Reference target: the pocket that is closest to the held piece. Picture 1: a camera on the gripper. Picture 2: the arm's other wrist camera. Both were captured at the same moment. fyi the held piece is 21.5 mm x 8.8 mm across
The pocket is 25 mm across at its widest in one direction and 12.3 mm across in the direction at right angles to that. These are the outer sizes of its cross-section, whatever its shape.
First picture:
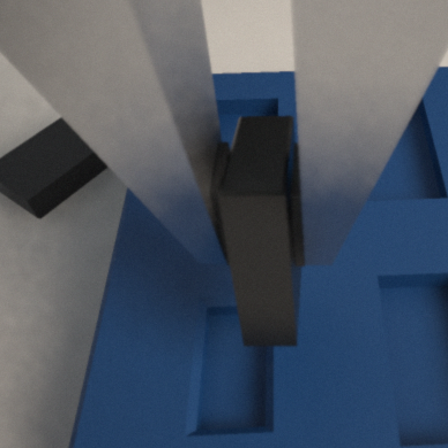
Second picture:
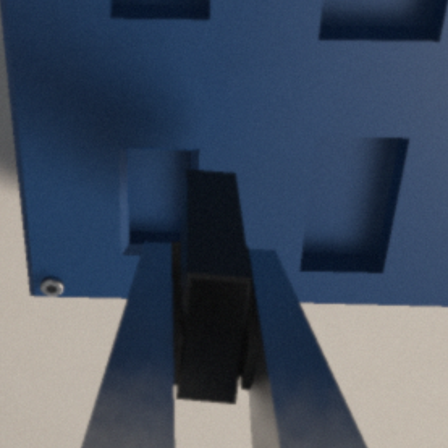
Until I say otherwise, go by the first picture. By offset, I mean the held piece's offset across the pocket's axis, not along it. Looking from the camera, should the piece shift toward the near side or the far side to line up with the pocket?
Near side
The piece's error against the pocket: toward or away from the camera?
Away
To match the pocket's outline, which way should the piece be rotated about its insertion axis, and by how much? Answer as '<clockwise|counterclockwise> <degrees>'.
counterclockwise 3.5
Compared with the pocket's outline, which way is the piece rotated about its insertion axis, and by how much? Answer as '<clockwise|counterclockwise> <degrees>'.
clockwise 3.5
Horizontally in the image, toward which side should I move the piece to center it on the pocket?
The left.
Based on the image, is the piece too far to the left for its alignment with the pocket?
No
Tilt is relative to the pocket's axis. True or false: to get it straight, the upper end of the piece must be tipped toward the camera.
True
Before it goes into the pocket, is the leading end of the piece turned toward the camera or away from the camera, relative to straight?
toward
